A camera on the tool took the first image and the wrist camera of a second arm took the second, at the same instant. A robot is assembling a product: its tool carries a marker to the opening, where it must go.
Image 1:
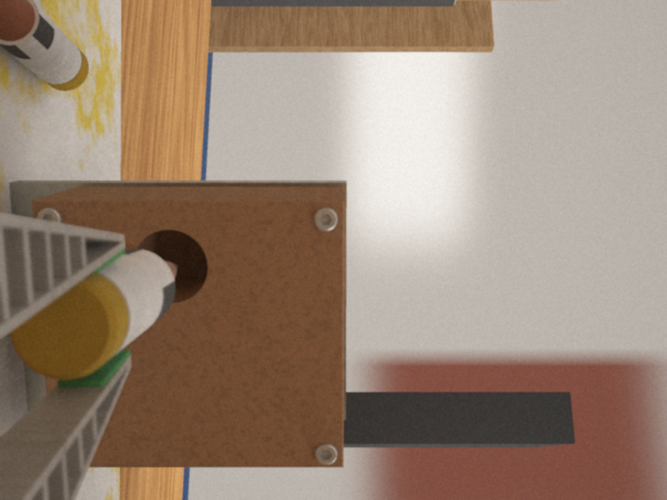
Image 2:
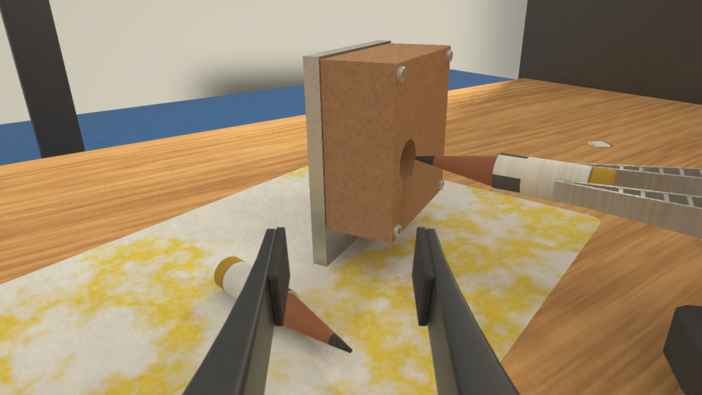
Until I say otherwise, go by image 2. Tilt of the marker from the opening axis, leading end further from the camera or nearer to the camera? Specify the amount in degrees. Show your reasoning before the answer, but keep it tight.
If it were straight, the marker would be seen about 71° from end-on
It's seen about 65° from end-on
Its back end leans 71 - 65 = 6° nearer to the camera, so its leading end points further from the camera
=> 6° further

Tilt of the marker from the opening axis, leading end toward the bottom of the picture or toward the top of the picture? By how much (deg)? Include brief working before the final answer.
Leading end at x=415, y=157
50 mm back along its center line: x=511, y=173
If it were straight, that would be at x=513, y=171
The difference has a component of 2.3 px toward the bottom of the picture
At about 2.11 px/mm, that's 2.3 / 2.11 = 1.1 mm
Its back end leans asin(1.1 / 50) = 1° that way, so its leading end points toward the top of the picture
=> 1° up

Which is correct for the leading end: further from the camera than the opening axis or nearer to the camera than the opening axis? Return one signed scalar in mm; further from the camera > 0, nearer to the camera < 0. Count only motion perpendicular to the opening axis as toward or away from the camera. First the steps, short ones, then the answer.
Image 2: leading end at x=415, y=157, opening at x=408, y=160
Image 1: leading end at x=174, y=266, opening at x=170, y=266
Let g be the gap along the axis, d the offset away from image 2's camera, and s the offset downward in image 2
s ≈ -2.0 mm
In image 2 it looks 3.9 mm out along the axis: 0.94 g + 0.34 d = 3.9
In image 1 it looks -0.9 mm out along the axis: 0.3 g + 0.85 d + 0.44 s = -0.9
Solving: g = 4.8 mm, d = -1.7 mm
=> -1.7

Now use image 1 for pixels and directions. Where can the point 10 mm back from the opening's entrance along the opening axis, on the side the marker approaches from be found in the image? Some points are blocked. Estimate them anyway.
x=162, y=274

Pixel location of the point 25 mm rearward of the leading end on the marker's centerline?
x=155, y=277

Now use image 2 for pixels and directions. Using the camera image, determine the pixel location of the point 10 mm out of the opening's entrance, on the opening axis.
x=425, y=163

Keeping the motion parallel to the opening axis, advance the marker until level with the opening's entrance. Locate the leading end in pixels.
x=407, y=156

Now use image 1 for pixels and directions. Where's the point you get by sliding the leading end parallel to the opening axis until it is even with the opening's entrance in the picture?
x=178, y=263
